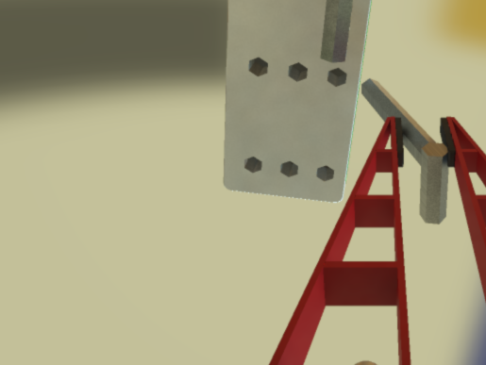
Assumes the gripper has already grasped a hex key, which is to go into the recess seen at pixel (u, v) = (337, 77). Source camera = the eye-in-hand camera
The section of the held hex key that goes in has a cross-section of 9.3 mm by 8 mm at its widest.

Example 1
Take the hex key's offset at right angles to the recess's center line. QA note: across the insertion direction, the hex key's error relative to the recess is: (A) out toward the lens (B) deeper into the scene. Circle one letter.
B

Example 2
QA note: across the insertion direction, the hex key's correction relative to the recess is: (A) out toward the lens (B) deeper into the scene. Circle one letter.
A

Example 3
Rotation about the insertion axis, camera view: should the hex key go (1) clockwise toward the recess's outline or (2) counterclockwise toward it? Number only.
1

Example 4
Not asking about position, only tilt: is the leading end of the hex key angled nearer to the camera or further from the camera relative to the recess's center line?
Further

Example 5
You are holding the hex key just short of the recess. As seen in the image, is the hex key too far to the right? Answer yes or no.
Yes

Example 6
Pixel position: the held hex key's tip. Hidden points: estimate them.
(369, 87)

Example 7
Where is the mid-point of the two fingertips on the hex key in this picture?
(420, 124)

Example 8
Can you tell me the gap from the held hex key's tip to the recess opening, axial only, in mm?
4

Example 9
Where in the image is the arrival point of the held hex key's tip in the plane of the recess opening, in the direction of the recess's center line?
(369, 83)

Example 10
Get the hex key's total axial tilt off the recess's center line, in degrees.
22
